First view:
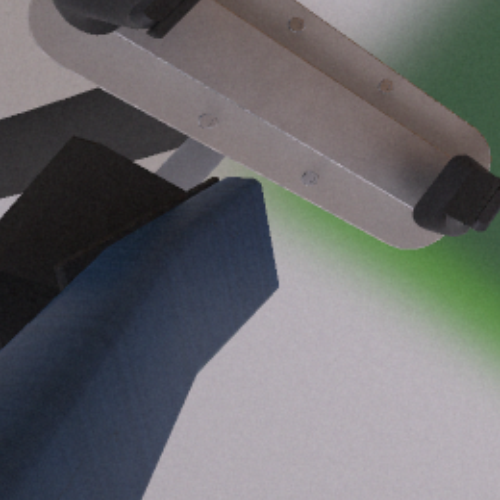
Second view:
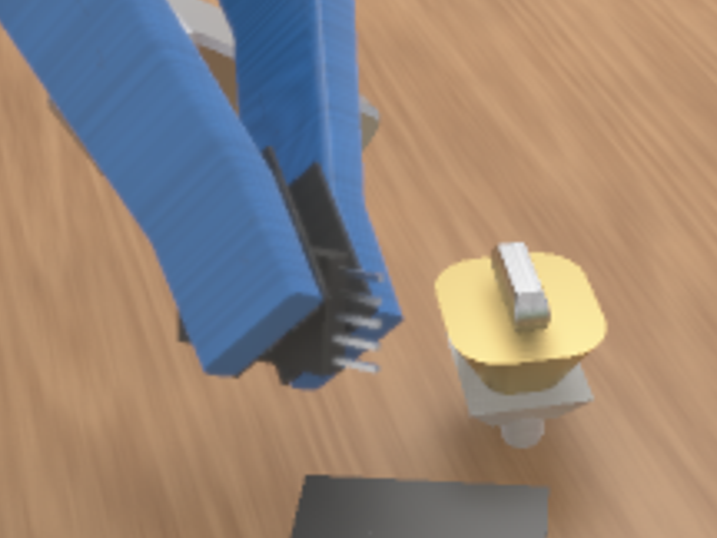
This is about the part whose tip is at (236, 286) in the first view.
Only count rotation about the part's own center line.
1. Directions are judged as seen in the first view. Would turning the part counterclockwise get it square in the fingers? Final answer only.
yes
